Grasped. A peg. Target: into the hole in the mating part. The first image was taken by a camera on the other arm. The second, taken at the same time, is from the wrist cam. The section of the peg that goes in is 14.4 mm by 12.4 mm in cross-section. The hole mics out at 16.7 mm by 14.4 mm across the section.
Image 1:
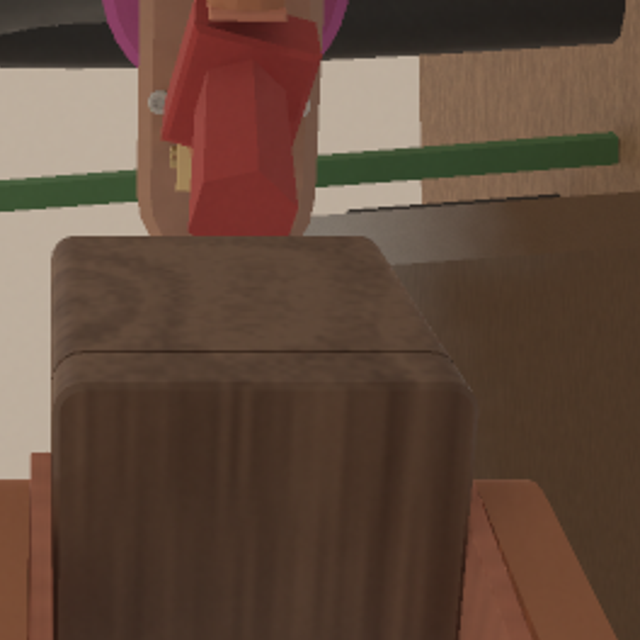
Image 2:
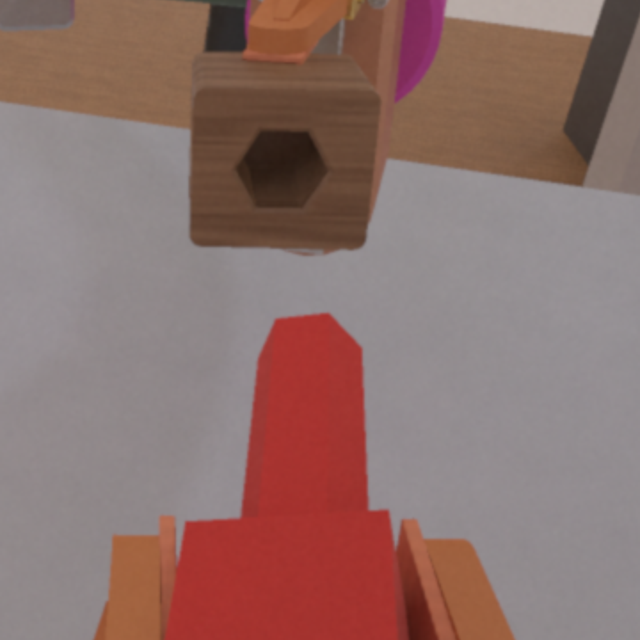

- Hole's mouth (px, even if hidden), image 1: (211, 400)
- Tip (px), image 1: (242, 219)
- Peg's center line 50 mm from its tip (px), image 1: (239, 79)
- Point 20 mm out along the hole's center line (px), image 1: (189, 312)
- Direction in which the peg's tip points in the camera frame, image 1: [-0.12, 0.36, -0.92]
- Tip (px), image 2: (309, 352)
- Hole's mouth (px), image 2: (282, 171)
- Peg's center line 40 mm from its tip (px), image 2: (301, 574)
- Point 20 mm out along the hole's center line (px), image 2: (293, 211)
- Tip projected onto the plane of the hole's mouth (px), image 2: (278, 222)
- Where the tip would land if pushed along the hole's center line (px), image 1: (315, 399)

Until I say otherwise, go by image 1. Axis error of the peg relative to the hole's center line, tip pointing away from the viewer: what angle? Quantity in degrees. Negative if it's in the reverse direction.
4

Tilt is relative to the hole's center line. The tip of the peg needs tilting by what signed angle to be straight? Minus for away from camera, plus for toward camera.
+4°

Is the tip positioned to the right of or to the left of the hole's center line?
Right

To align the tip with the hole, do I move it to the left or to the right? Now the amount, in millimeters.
Left, 9.2 mm

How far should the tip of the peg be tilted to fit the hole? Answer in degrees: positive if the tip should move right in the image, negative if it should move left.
+9°

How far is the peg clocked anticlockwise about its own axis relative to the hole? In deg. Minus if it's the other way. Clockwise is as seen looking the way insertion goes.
14

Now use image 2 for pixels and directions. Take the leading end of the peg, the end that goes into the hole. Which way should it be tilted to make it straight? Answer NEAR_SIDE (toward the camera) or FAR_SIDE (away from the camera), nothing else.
FAR_SIDE

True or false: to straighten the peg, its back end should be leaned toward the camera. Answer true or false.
true

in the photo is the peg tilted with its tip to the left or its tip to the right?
right

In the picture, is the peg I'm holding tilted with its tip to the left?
No
